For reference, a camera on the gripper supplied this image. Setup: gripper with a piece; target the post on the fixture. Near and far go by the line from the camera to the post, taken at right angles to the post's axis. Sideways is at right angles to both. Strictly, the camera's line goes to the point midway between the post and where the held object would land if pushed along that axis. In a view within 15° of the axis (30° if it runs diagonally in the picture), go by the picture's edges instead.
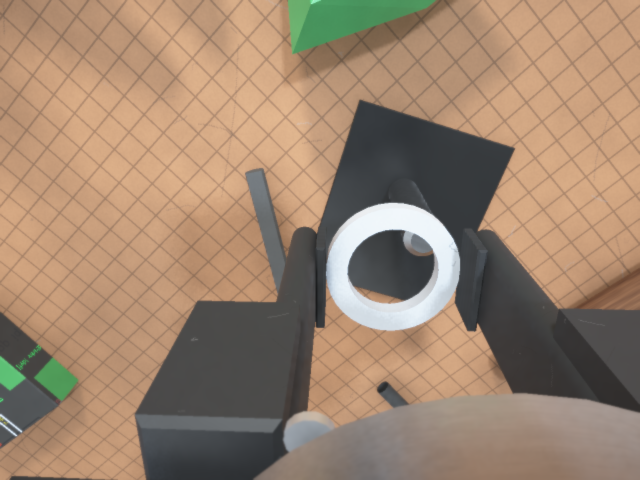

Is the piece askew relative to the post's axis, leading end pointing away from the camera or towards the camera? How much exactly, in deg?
1 degree away
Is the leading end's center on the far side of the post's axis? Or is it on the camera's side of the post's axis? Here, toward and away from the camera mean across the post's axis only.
Camera's side
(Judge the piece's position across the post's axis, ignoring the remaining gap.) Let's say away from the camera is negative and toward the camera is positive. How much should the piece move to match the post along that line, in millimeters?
-4.8 mm
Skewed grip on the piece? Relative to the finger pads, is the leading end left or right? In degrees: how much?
1 degree left
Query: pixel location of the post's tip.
(424, 240)
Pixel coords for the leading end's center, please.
(390, 264)
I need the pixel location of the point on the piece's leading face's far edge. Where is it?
(409, 317)
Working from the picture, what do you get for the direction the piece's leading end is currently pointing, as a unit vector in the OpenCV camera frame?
[0.02, -0.35, 0.94]
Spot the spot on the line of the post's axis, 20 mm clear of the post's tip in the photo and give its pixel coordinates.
(436, 268)
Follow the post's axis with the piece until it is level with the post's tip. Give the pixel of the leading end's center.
(384, 238)
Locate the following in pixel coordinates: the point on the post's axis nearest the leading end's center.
(435, 267)
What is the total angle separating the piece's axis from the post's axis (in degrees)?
2
